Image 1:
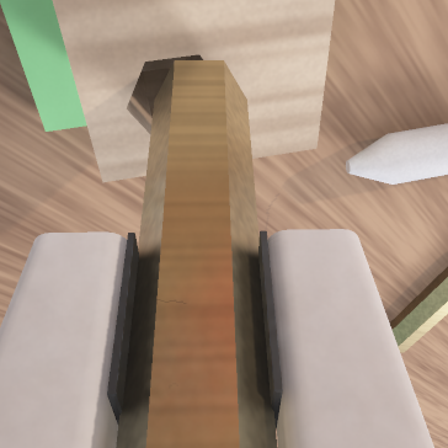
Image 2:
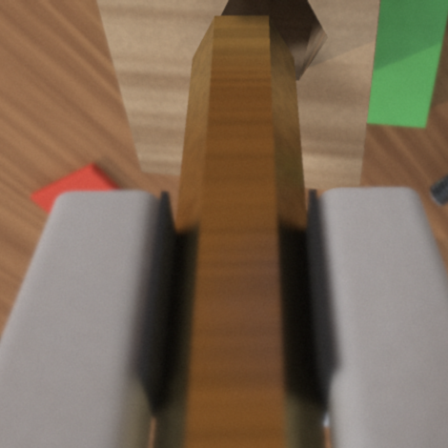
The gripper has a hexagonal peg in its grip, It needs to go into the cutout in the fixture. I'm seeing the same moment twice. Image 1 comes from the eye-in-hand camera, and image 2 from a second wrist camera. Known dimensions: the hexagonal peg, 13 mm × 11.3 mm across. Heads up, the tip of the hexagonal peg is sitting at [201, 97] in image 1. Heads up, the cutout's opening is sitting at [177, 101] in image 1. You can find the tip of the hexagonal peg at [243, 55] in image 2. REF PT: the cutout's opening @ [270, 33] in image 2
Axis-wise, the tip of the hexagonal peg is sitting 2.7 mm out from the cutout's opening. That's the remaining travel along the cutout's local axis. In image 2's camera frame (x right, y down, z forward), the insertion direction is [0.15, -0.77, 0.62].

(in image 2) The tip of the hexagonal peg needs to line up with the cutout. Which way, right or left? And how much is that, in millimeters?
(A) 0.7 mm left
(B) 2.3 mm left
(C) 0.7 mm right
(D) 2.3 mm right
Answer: D
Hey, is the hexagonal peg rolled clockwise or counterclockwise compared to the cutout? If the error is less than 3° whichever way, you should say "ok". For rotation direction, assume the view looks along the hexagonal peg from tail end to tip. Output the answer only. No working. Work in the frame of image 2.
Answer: ok
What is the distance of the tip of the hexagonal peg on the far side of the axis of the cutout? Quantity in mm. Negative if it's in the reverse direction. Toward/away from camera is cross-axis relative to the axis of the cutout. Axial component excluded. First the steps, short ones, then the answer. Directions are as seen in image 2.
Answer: Image 2: tip at [243, 55], cutout at [270, 33]
Image 1: tip at [201, 97], cutout at [177, 101]
Let g be the gap along the axis, d the offset away from image 2's camera, and s the offset to the right in image 2
s ≈ -2.3 mm
In image 2 it looks 3.7 mm out along the axis: 0.51 g + 0.86 d + 0.02 s = 3.7
In image 1 it looks 0.4 mm out along the axis: 0.53 g - 0.74 d - 0.42 s = 0.4
Solving: g = 2.7 mm, d = 2.7 mm
Answer: 2.7
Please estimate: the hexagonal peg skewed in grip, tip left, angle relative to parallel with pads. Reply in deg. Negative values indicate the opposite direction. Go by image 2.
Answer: 0
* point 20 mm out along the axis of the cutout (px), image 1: [203, 190]
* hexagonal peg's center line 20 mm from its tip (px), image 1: [199, 190]
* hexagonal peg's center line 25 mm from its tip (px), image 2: [242, 192]
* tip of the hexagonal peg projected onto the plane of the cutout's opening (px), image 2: [247, 44]
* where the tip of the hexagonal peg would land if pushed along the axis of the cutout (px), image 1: [197, 87]
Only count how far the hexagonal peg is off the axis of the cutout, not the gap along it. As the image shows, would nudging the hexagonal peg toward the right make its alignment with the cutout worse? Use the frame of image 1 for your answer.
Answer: Yes
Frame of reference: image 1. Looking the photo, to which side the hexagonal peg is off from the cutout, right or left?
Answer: Right
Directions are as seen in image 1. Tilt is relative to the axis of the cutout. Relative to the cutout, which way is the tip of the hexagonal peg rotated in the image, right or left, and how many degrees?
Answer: Right, 11 degrees
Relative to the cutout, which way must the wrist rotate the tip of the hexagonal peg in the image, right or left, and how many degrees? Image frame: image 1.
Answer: Left, 11 degrees
